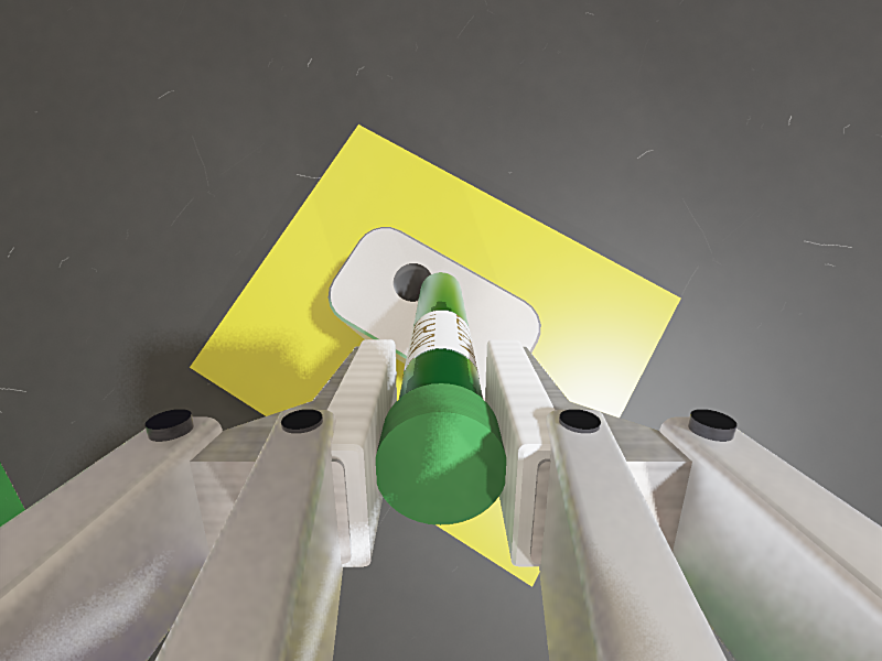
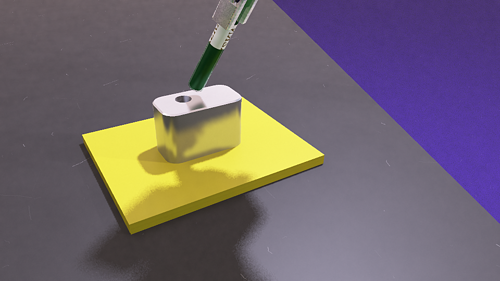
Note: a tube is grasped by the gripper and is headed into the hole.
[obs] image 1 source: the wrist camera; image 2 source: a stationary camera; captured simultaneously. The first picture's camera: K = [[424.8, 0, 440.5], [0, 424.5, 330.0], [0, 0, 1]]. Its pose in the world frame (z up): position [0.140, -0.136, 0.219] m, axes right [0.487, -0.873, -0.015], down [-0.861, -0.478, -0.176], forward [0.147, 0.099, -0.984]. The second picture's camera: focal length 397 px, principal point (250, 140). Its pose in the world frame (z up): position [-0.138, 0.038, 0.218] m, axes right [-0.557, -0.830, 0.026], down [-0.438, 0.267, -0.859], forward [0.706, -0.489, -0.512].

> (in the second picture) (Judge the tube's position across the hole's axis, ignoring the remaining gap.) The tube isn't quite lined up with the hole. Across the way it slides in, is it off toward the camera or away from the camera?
away
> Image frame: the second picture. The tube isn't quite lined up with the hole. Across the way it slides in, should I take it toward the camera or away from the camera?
toward
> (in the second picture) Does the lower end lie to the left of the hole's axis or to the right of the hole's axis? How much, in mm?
right, 11.7 mm
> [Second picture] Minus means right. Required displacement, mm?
11.7 mm
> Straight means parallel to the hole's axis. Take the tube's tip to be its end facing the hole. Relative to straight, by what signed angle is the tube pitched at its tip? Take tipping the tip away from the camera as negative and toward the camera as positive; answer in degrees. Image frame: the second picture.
-17°
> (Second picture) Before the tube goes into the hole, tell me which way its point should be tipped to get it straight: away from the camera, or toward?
Toward
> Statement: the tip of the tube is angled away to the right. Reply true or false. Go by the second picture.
false
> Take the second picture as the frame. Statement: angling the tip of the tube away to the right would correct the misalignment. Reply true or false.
true
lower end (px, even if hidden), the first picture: (440, 291)
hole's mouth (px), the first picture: (413, 282)
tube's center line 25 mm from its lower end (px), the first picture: (440, 310)
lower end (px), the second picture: (195, 86)
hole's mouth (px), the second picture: (183, 99)
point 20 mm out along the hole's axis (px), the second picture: (181, 78)
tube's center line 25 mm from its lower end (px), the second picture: (205, 66)
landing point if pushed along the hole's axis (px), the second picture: (195, 96)
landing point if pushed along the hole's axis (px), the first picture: (441, 298)
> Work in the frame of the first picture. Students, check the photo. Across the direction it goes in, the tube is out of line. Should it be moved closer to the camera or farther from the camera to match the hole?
Farther
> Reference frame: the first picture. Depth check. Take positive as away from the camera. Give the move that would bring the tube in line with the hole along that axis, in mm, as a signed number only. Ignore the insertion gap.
+8.3
